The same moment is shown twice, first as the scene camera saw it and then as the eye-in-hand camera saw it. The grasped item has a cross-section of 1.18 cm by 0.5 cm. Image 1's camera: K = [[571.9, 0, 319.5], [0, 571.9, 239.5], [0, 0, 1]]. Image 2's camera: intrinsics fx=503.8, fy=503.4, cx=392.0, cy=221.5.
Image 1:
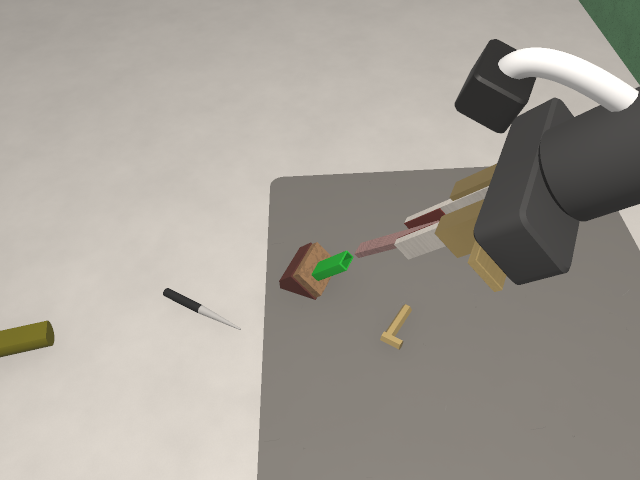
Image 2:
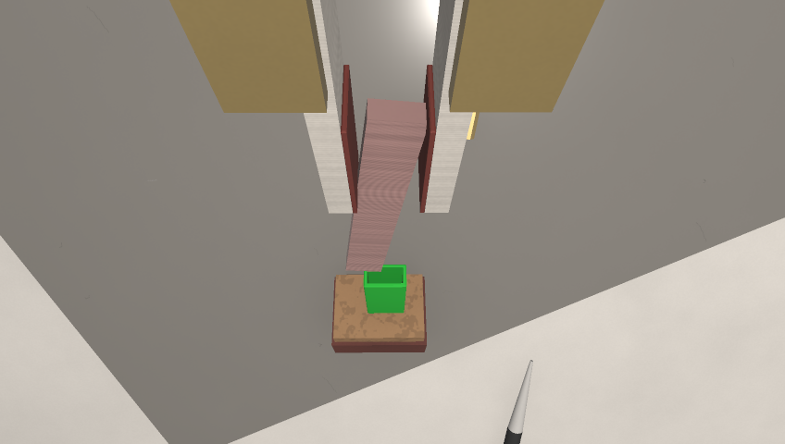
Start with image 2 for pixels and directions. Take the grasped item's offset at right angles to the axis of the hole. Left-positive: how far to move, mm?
-7.1 mm
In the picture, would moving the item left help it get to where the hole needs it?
No
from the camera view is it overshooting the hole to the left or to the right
to the left
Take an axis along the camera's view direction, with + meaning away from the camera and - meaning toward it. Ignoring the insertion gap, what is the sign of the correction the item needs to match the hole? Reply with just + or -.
-
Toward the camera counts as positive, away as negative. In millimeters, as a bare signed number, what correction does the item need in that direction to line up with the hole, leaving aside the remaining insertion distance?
0.8
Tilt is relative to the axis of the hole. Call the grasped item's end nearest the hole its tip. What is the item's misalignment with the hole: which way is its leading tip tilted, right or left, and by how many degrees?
Left, 7 degrees
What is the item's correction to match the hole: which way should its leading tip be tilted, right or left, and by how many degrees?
Right, 7 degrees
